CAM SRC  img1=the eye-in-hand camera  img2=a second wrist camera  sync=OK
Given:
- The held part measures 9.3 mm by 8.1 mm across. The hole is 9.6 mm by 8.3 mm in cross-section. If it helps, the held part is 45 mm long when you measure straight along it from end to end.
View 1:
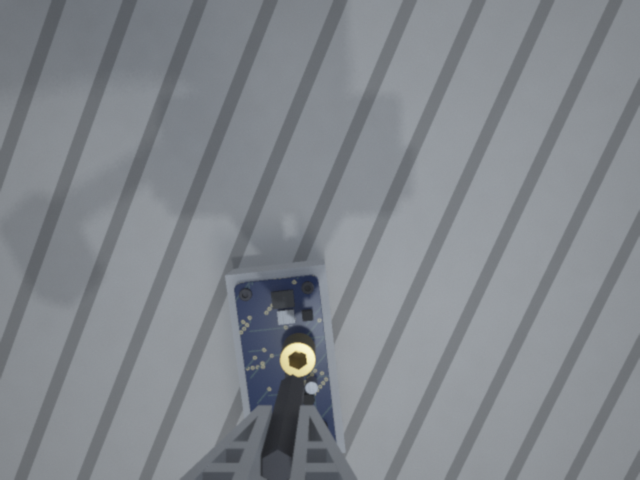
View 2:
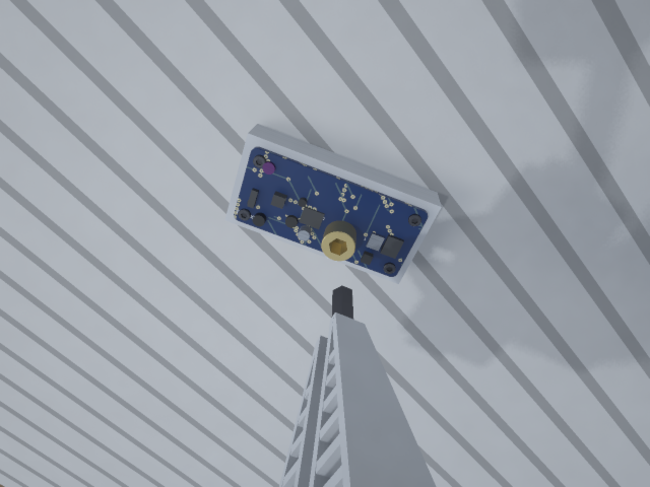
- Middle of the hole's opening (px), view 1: x=297, y=360
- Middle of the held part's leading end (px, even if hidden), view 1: x=292, y=386
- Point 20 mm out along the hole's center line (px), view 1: x=295, y=381
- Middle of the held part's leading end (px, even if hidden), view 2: x=342, y=293
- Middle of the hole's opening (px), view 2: x=338, y=247
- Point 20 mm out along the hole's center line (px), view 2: x=334, y=269
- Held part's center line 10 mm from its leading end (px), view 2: x=342, y=309
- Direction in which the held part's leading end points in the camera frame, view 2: [0.03, -0.51, 0.86]
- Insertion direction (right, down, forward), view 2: [0.12, -0.49, 0.87]
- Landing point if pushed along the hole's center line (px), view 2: x=348, y=251
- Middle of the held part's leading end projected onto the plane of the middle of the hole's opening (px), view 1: x=297, y=348
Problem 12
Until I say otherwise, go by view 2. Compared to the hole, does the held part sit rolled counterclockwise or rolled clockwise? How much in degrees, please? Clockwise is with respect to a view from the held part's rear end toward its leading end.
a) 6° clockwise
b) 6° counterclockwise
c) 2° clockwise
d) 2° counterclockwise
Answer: a
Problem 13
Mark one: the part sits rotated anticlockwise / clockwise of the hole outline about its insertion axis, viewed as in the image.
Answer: clockwise
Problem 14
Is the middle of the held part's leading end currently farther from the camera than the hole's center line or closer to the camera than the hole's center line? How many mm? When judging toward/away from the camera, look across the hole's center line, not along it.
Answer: Farther, 1.7 mm
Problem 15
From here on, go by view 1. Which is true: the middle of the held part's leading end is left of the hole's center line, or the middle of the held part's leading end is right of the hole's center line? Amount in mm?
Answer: Left, 0.8 mm
